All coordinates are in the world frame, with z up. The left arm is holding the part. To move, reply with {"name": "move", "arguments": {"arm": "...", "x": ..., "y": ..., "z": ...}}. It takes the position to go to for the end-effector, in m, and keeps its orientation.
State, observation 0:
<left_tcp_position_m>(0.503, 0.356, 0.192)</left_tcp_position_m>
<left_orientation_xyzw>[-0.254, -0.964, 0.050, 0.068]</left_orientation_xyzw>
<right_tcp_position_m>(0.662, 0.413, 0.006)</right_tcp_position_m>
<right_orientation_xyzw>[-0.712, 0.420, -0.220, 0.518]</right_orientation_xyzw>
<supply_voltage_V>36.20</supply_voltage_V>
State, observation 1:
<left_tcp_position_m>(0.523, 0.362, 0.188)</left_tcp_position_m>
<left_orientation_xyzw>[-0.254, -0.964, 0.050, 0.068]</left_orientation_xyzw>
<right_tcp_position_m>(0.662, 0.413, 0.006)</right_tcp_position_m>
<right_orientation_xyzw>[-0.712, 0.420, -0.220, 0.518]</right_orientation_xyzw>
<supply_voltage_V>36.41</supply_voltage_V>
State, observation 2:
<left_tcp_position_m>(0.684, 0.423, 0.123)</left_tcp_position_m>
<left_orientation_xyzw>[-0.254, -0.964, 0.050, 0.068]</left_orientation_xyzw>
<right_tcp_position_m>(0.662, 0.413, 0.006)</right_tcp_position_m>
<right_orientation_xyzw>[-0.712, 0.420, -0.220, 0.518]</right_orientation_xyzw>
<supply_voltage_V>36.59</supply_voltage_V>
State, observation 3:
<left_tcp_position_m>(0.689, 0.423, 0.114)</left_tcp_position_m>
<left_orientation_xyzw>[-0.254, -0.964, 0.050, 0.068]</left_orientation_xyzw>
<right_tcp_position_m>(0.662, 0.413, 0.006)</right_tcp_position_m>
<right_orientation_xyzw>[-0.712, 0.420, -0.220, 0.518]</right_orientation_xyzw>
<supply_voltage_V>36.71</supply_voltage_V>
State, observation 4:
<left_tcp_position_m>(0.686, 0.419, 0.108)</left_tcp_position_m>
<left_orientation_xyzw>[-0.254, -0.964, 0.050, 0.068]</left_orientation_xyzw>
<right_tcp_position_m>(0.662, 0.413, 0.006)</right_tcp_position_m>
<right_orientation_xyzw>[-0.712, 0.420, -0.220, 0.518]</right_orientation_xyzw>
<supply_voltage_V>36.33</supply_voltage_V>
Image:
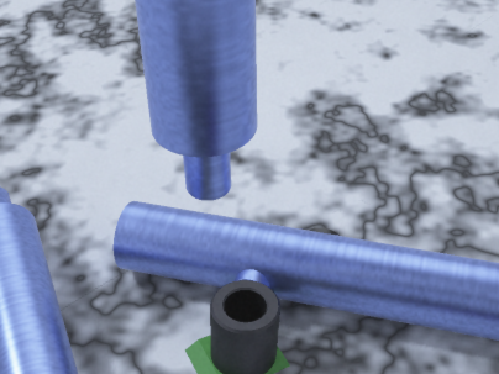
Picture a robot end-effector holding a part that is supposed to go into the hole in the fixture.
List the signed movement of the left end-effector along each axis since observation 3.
(-0.003, -0.004, -0.006)

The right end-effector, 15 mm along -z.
{"name": "move", "arguments": {"arm": "right", "x": 0.662, "y": 0.413, "z": -0.009}}
